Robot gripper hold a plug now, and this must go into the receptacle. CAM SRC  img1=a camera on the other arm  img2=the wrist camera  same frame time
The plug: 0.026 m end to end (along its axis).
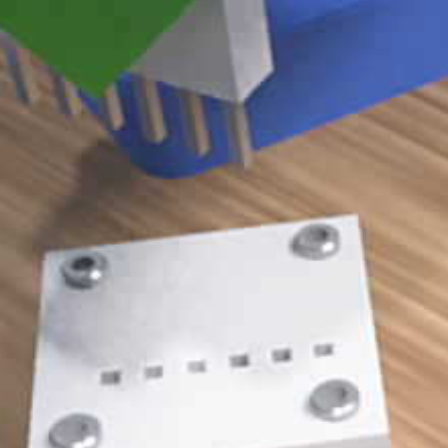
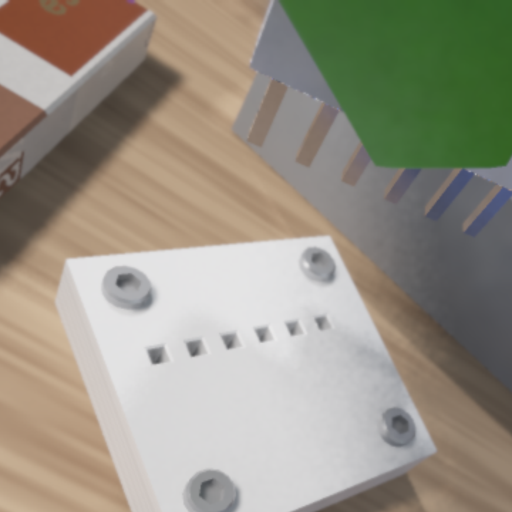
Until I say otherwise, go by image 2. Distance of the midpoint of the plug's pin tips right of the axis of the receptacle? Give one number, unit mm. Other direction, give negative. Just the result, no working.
1.3
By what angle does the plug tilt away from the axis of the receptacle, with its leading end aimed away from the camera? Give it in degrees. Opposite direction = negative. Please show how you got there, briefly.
If it were straight, the plug would be seen about 52° from end-on
It's seen about 50° from end-on
Its tail end leans 52 - 50 = 2° towards the camera, so its leading end points away from the camera
Answer: 2
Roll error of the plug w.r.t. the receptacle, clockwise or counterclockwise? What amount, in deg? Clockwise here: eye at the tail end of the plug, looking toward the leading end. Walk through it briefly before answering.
Across its leading end, its midline runs from [247, 136] to [474, 232]
Matched to the receptacle, that would run from [256, 195] to [458, 182]
So it's rolled about 33° clockwise
Answer: clockwise, 33°
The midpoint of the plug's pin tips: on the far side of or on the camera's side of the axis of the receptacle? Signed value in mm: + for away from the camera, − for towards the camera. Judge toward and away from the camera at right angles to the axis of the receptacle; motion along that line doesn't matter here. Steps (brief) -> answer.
Image 2: leading end at [369, 188], receptacle at [249, 336]
Image 1: leading end at [134, 131], receptacle at [216, 362]
Let g be the gap along the axis, d the offset away from image 2's camera, and s the offset to the right in image 2
s ≈ 1.3 mm
In image 2 it looks 20.5 mm out along the axis: 0.58 g + 0.81 d - 0.01 s = 20.5
In image 1 it looks 24.7 mm out along the axis: 0.74 g - 0.33 d + 0.59 s = 24.7
Solving: g = 33.1 mm, d = 1.6 mm
Answer: 1.6
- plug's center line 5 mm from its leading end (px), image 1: [124, 88]
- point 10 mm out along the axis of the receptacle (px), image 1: [199, 299]
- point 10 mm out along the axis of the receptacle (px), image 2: [275, 300]
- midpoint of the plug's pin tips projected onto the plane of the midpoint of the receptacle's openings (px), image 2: [262, 335]
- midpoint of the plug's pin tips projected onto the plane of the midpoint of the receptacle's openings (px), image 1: [199, 363]
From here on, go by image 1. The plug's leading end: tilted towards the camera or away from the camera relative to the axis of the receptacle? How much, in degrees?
away, 1°
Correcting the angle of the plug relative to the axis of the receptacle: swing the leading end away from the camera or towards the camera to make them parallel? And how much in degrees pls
towards, 1°
